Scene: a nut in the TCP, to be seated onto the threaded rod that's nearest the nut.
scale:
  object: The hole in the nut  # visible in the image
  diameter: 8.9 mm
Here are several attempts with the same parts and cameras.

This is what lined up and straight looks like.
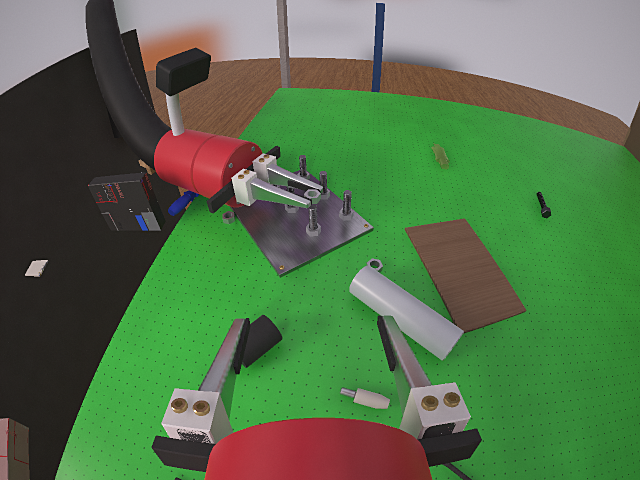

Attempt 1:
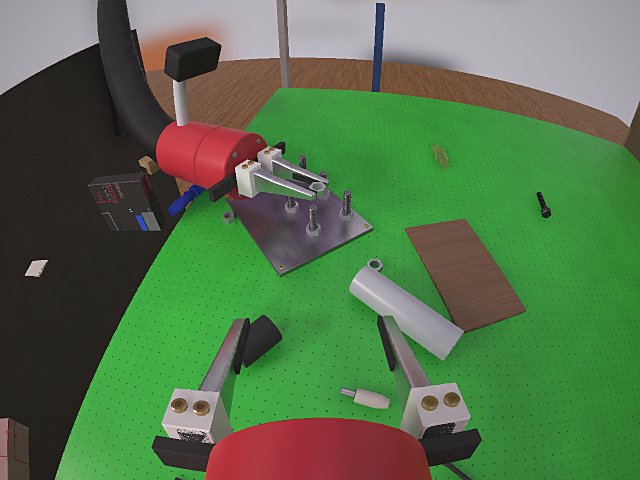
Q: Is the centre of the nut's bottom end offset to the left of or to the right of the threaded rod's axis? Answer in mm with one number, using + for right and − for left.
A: 5.0

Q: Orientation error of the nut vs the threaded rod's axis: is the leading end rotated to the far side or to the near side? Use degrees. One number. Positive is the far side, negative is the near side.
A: 4
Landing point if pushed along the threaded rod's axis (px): (318, 209)

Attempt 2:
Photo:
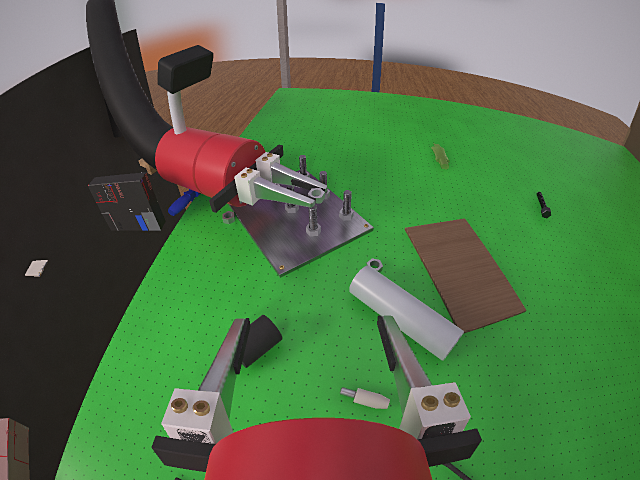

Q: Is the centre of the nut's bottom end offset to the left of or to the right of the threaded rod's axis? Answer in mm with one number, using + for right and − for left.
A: 3.8

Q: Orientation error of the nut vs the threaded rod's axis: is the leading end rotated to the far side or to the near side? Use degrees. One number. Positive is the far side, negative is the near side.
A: 5
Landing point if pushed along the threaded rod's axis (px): (317, 208)

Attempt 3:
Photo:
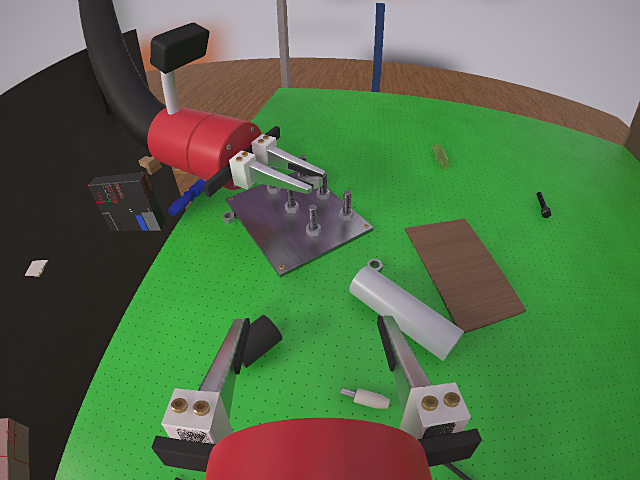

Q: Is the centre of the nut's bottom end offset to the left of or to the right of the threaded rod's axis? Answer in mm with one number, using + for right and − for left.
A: 2.3

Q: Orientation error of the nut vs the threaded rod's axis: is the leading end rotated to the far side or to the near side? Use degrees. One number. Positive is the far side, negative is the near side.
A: -13
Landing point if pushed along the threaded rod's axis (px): (315, 208)

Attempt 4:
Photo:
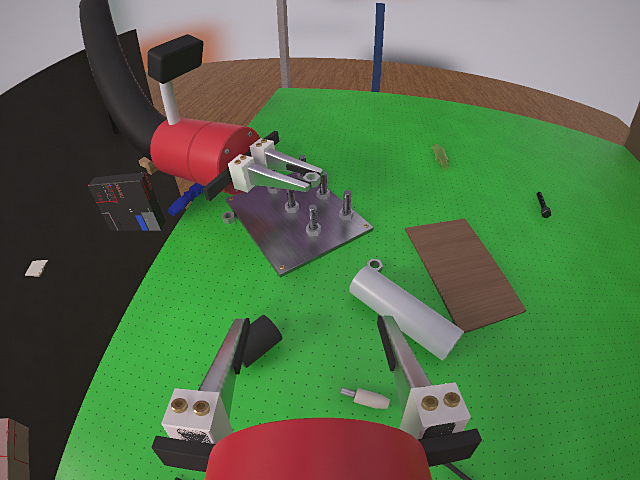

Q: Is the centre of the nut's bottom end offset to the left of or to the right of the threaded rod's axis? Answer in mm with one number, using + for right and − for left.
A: 0.2

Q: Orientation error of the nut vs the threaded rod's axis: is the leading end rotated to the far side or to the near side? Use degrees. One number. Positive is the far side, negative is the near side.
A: 1
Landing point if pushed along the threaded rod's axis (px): (312, 206)

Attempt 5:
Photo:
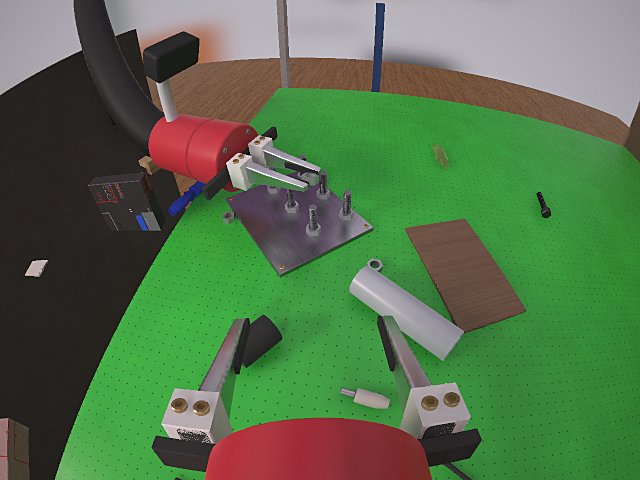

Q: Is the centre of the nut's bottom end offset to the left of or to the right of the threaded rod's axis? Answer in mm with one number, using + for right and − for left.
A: -1.8

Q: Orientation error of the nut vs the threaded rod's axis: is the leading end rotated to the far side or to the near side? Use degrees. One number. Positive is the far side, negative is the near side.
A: -11
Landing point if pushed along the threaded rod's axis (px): (310, 206)

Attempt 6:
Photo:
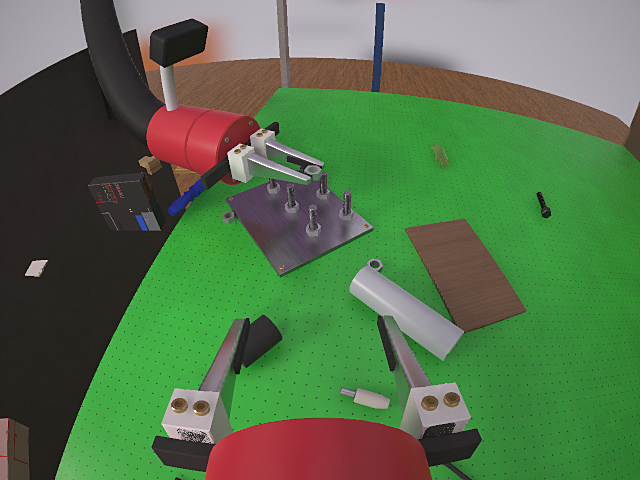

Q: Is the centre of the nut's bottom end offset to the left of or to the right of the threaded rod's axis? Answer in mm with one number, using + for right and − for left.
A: 1.2

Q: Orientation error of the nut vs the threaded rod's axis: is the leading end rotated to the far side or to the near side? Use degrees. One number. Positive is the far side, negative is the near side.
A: 2
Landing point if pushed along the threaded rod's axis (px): (314, 207)

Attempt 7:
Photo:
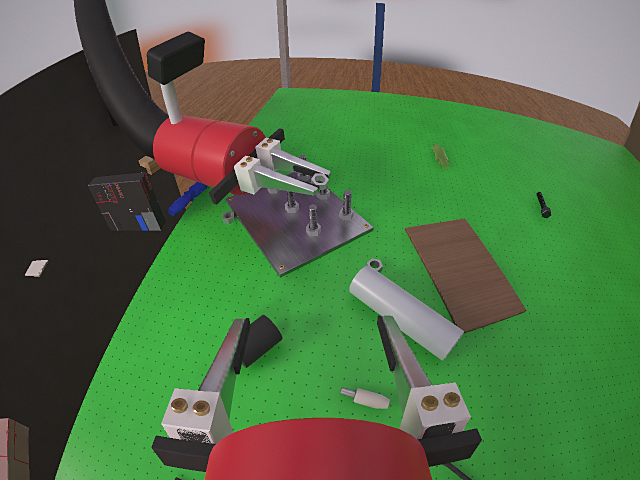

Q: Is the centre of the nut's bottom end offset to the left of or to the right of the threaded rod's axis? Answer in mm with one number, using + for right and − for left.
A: 6.1

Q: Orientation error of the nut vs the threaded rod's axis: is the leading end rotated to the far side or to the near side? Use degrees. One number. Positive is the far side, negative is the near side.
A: 14
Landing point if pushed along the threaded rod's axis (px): (319, 209)
